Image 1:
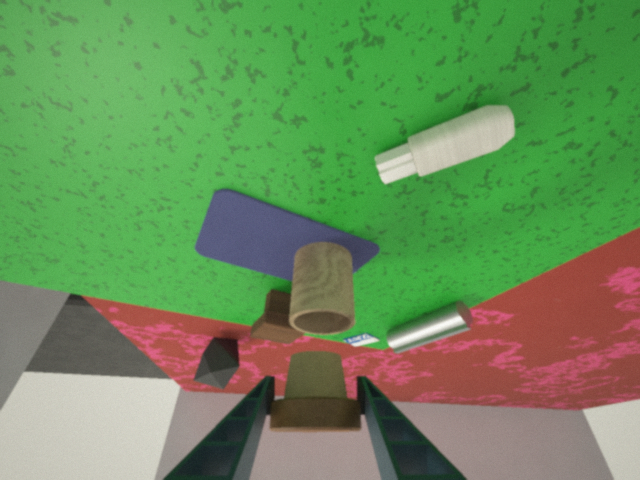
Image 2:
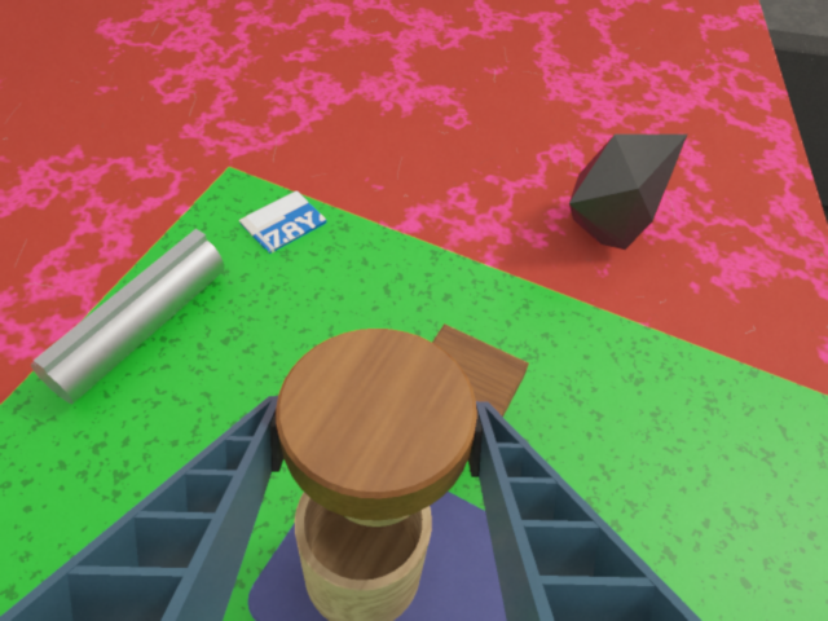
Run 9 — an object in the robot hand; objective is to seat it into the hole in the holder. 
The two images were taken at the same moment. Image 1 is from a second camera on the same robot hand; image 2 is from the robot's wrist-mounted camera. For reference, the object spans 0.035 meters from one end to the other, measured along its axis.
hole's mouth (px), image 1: [322, 323]
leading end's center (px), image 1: [315, 357]
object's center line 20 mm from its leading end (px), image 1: [315, 397]
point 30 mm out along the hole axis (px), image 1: [321, 379]
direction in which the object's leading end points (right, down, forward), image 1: [0.00, -0.83, 0.56]
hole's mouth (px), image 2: [363, 519]
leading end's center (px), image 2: [377, 475]
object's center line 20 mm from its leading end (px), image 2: [377, 436]
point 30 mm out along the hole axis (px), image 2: [364, 474]
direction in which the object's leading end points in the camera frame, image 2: [-0.04, 0.64, 0.77]
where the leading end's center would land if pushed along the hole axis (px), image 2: [375, 501]
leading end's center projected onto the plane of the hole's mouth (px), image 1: [316, 326]
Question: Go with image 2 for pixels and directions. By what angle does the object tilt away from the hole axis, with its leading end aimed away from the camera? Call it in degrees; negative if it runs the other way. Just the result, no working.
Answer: -3
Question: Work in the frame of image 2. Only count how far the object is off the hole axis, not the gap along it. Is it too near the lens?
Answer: No
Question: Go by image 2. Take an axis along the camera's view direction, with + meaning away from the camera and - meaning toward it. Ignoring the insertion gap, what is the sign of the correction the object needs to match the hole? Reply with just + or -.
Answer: -
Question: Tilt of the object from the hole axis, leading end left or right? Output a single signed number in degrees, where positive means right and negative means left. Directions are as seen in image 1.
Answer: -1
